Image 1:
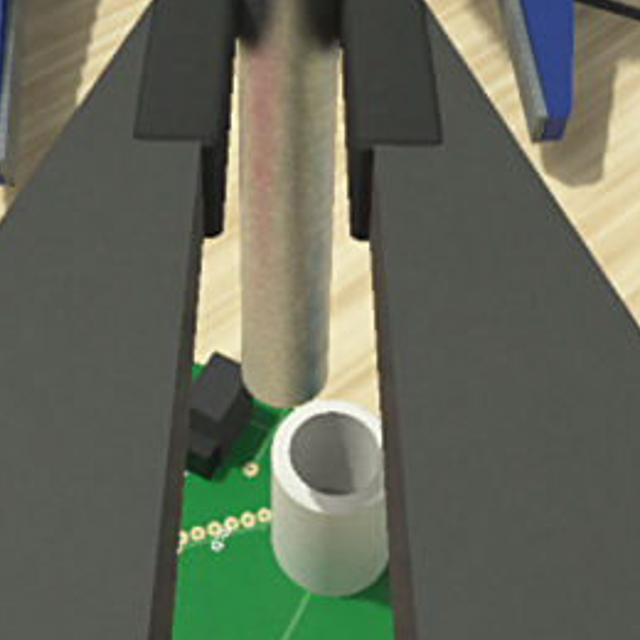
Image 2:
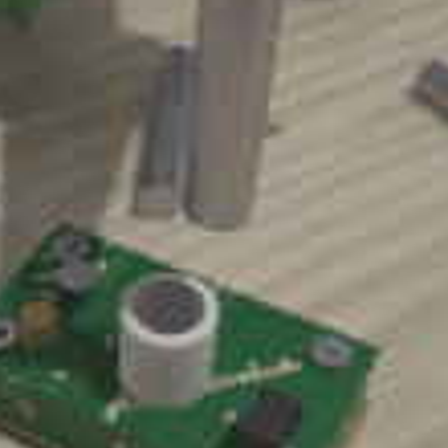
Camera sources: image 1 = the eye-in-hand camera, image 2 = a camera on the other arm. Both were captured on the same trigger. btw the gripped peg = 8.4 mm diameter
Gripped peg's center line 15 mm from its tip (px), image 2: (229, 106)
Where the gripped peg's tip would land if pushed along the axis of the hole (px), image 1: (284, 473)
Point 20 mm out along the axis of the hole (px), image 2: (176, 194)
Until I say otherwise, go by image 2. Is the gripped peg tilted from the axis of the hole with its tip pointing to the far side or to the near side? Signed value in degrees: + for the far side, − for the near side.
0.0
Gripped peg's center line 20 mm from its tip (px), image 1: (286, 217)
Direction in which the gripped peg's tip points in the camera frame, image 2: [0.06, 0.60, 0.80]
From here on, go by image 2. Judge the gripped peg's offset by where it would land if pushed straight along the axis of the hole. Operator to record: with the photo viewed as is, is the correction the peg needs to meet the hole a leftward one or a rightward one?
Leftward
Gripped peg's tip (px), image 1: (285, 369)
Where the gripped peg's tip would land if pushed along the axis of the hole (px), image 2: (208, 293)
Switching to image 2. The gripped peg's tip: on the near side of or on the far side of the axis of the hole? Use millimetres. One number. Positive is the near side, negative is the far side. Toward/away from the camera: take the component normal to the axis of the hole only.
-2.9
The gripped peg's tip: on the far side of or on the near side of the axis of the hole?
Far side
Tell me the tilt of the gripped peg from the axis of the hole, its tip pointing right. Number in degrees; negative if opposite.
0.0
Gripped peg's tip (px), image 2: (218, 207)
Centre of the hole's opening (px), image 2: (168, 306)
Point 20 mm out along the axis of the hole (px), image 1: (339, 318)
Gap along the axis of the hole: 15.7 mm
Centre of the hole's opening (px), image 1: (334, 452)
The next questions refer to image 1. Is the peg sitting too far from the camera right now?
No
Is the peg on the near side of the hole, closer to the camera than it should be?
Yes
